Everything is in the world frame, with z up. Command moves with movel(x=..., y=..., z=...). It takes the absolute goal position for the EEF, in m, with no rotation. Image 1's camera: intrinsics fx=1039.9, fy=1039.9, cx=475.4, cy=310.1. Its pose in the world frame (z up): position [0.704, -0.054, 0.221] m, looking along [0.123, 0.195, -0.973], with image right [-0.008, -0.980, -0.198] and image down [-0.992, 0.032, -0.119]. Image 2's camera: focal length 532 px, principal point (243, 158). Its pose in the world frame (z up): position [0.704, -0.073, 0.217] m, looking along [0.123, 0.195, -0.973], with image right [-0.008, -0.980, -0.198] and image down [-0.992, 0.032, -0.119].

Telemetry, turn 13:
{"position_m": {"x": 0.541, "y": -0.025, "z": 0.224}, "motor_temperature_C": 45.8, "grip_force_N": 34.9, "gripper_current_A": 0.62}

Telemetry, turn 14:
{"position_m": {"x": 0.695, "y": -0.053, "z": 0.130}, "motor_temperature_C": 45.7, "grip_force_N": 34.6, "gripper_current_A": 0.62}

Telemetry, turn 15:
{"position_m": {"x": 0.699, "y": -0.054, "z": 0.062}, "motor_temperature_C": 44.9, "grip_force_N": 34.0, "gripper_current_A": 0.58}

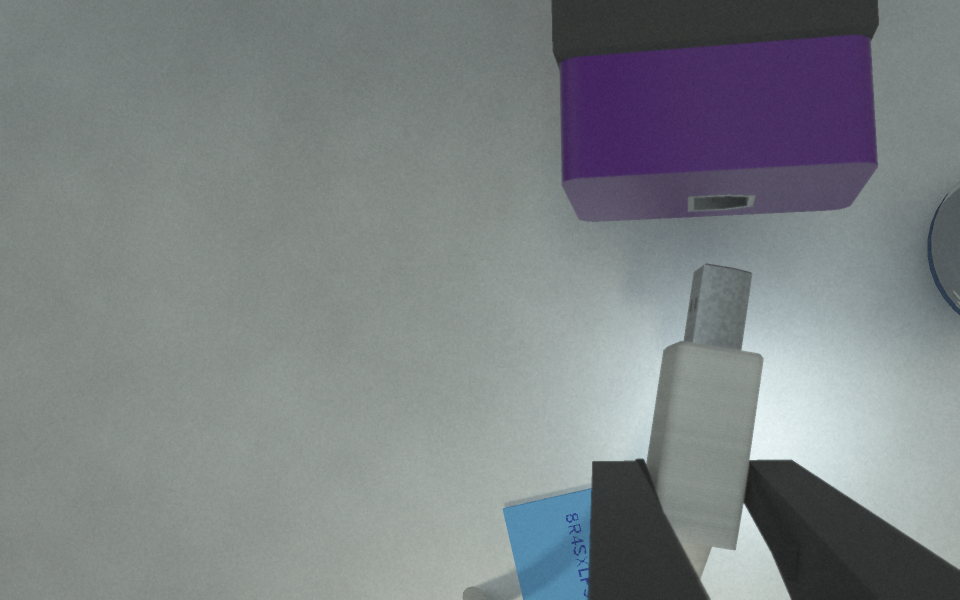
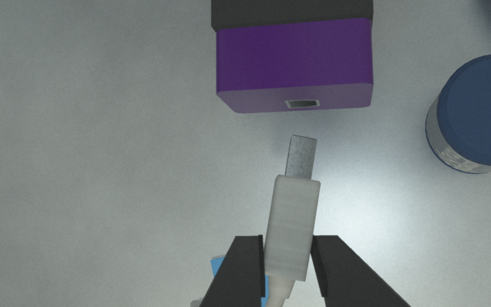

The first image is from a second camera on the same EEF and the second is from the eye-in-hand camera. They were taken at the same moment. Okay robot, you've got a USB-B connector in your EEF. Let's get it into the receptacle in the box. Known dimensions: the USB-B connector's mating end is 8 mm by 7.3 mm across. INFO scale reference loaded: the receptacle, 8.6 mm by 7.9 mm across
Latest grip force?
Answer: 34.0 N
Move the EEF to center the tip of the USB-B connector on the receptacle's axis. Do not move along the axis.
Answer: movel(x=0.699, y=-0.054, z=0.062)
